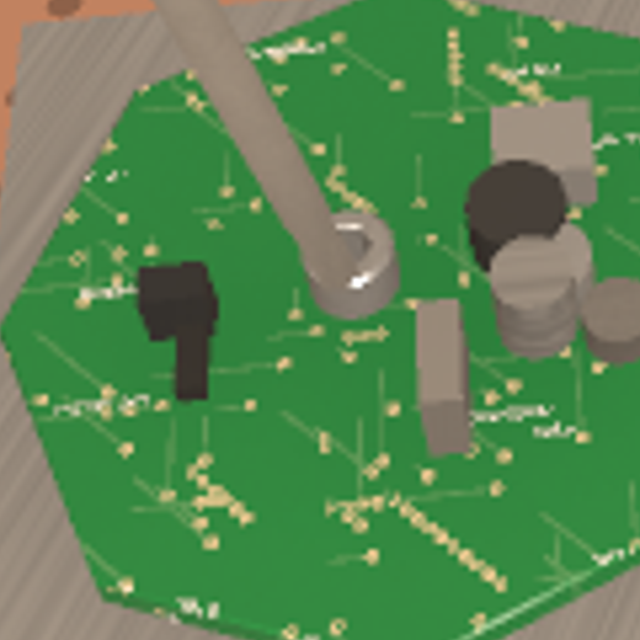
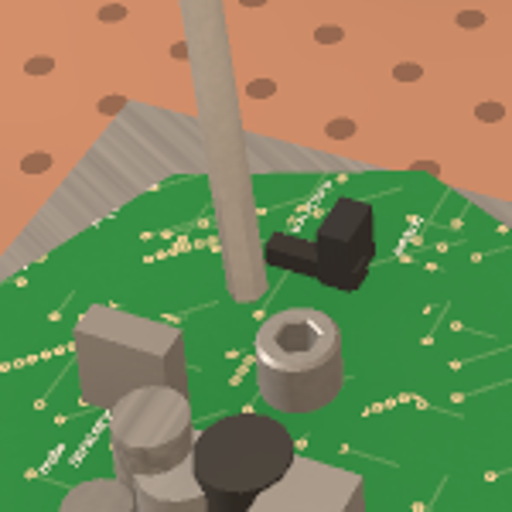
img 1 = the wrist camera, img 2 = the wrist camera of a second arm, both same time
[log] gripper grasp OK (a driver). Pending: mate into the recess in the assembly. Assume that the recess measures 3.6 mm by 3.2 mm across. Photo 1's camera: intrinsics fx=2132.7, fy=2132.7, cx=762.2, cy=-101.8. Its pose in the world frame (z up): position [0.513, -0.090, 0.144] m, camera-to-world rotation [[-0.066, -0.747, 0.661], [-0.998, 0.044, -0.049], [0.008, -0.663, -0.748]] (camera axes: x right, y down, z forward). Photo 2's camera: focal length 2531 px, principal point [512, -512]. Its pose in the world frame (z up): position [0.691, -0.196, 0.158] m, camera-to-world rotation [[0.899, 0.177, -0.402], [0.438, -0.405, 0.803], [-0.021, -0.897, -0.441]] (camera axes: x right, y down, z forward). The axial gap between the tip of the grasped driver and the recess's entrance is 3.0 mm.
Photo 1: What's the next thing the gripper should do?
Swing the driver's back end 6° right and 6° to the far side, pivoting on its tip. Twist it 8° counterclockwise, as seen from its back end. Move the driver 1.1 mm right and 4.3 mm to the far side. Then slide it straight in.

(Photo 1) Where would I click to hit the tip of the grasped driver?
[338, 273]

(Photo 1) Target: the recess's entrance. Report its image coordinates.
[346, 245]

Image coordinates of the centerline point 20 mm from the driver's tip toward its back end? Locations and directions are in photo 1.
[270, 151]

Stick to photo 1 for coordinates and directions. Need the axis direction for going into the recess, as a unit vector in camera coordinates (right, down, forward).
[-0.01, 0.66, 0.75]

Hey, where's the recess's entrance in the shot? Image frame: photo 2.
[297, 335]

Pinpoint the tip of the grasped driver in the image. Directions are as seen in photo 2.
[248, 292]

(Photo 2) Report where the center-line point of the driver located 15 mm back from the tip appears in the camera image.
[222, 135]

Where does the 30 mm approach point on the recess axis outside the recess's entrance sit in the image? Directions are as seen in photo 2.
[274, 44]

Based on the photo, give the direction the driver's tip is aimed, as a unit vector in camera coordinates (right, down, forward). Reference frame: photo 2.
[0.10, 0.94, 0.32]

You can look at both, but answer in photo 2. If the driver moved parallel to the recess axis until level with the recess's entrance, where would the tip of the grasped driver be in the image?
[251, 320]

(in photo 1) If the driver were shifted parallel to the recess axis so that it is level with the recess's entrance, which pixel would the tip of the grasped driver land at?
[344, 295]

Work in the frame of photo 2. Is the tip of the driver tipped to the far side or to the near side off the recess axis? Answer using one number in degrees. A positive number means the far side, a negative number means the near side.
-8

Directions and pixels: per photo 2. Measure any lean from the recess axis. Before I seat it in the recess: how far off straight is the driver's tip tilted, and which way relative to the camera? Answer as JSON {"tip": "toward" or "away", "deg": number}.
{"tip": "toward", "deg": 8}
